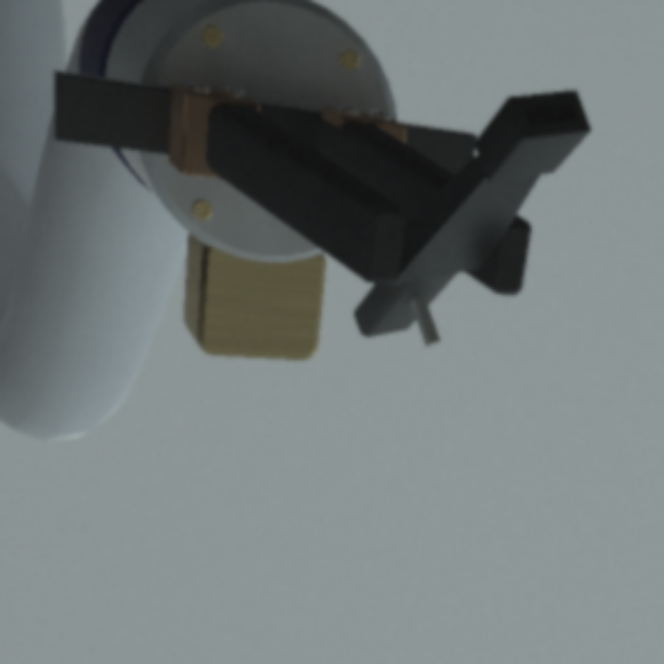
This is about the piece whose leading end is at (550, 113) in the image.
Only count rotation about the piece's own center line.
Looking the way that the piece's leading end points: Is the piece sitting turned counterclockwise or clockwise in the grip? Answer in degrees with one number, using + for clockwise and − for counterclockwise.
+15

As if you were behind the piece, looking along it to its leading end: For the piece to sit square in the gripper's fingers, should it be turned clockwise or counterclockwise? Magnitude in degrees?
Counterclockwise, 15°
